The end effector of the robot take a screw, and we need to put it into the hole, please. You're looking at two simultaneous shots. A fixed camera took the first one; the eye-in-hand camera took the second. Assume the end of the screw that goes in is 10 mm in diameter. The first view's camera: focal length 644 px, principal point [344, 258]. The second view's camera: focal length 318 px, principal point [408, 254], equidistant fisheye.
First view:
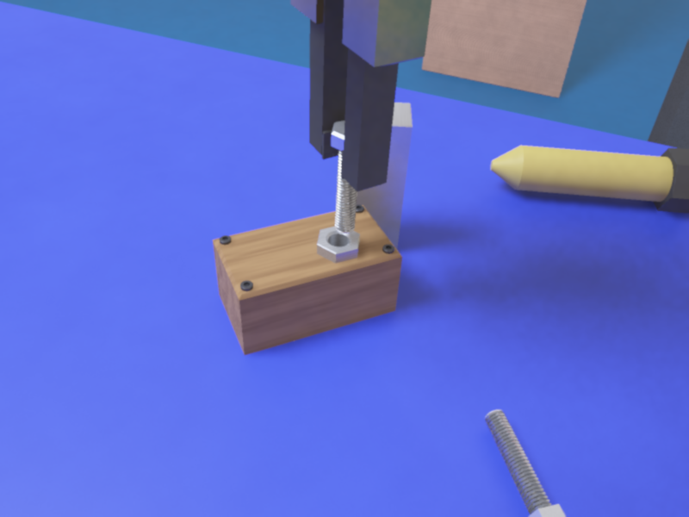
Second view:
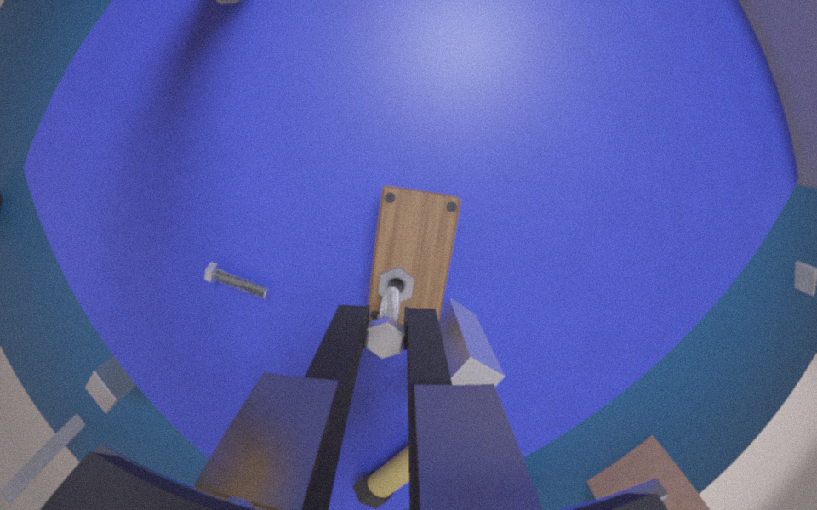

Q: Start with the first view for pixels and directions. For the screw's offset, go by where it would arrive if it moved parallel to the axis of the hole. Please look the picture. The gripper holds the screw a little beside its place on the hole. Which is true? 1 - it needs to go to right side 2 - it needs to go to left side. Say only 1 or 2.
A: 2

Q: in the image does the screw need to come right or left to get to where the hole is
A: left
